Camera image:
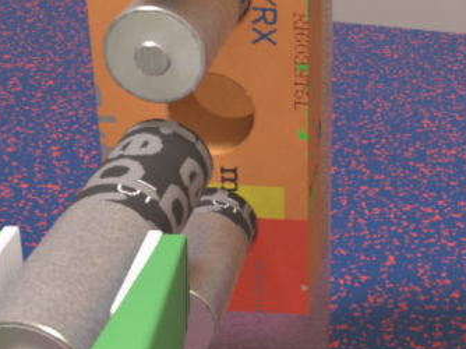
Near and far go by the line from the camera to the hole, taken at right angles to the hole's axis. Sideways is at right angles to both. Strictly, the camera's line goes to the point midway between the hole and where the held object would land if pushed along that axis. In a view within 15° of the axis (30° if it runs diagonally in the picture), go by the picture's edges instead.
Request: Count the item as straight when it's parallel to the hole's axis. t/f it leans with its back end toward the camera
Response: false
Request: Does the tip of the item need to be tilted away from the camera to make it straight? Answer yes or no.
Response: yes
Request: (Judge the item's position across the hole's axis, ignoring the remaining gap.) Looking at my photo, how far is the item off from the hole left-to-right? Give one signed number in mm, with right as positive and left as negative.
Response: -2.5 mm
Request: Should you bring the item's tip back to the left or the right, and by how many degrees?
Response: The left, 2°
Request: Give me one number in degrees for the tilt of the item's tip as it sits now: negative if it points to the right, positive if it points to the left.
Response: -2°
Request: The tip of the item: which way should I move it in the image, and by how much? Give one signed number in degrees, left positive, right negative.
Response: 2°
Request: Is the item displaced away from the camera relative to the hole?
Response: No
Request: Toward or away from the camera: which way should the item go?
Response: Away from the camera
